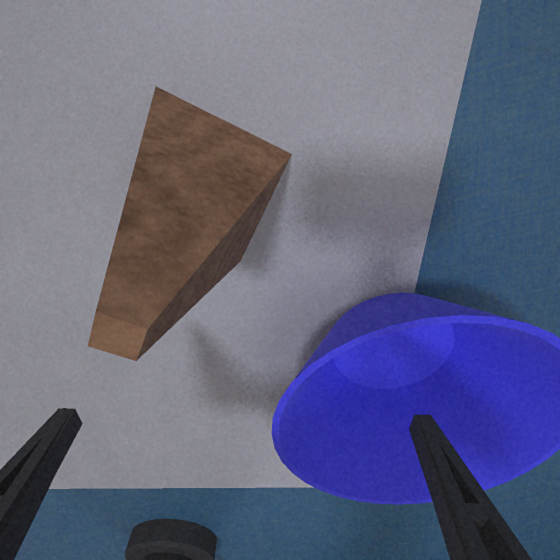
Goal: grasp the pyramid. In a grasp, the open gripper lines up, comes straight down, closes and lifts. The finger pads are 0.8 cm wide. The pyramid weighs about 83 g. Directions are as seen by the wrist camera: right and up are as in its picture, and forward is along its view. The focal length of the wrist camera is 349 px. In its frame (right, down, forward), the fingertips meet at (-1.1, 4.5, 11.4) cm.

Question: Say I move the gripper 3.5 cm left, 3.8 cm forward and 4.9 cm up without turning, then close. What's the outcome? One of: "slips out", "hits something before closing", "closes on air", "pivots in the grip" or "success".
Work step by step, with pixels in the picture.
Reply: Open fingertips: (48, 269) and (298, 273)
Their height above the table: 2.6 cm
Way in: clear.
The fingers overlap it by 1.3 cm from their tips.
They meet a corner or a slope.
That's too steep for friction to hold.
Answer: slips out

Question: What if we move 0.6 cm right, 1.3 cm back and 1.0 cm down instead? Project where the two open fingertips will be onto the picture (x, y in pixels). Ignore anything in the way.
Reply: (73, 466) and (446, 472)

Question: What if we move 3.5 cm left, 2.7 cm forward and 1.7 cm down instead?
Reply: (31, 431) and (300, 436)

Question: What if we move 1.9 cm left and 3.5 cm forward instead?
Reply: (83, 384) and (336, 388)

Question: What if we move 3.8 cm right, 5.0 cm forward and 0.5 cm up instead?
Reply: (221, 363) and (451, 367)

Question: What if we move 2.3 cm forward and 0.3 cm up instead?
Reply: (112, 386) and (389, 391)
